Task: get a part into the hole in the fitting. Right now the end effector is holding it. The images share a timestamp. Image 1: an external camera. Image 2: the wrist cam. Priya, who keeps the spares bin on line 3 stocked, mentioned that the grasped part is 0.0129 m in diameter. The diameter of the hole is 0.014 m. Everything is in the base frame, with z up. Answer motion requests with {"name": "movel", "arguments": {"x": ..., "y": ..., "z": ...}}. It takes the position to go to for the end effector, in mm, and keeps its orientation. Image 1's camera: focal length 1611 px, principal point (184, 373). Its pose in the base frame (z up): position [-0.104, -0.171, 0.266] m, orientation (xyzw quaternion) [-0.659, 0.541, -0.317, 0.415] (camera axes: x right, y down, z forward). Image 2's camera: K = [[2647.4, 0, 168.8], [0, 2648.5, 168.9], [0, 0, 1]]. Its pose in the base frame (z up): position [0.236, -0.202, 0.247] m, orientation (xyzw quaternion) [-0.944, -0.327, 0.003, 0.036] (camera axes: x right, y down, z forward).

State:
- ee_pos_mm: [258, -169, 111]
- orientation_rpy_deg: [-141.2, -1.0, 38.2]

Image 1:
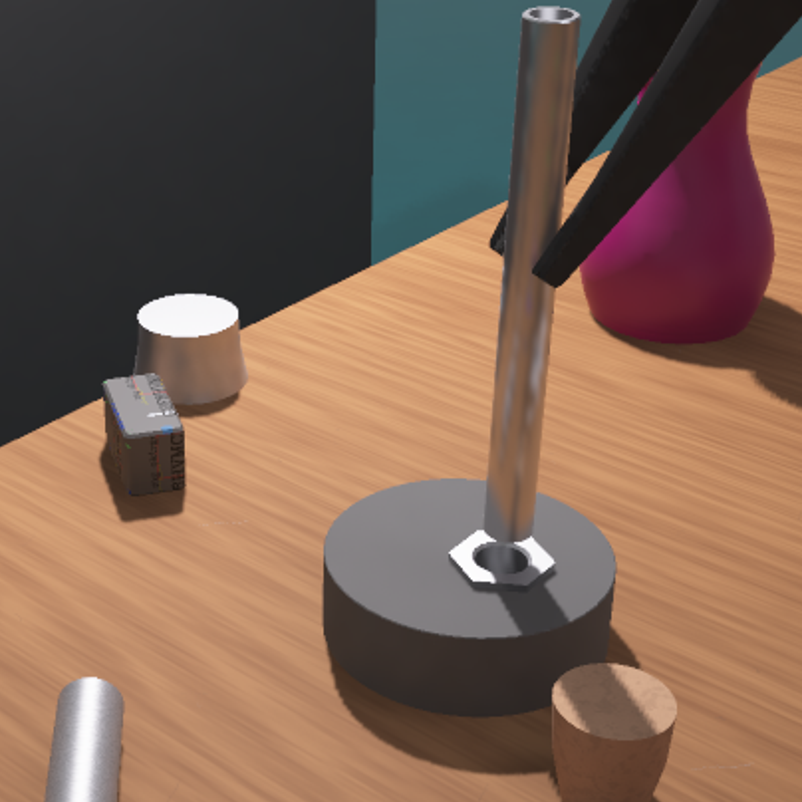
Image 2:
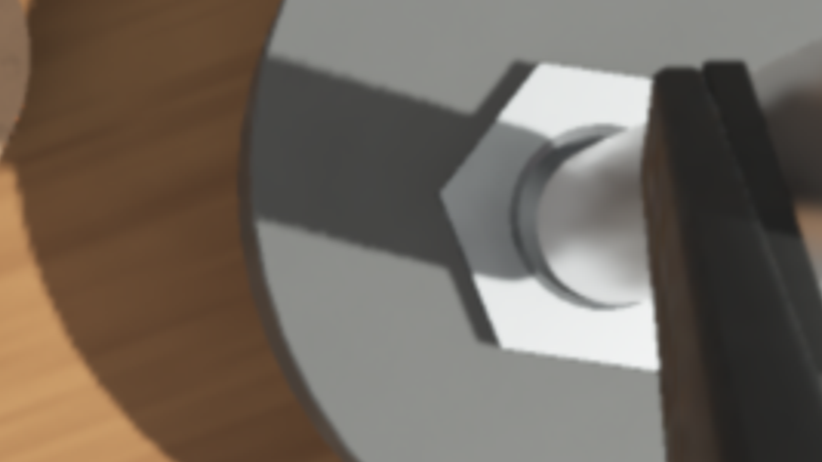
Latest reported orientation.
[-141.2, -1.0, 38.2]
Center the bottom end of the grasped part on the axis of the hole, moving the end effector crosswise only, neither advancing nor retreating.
{"name": "movel", "arguments": {"x": 258, "y": -168, "z": 111}}
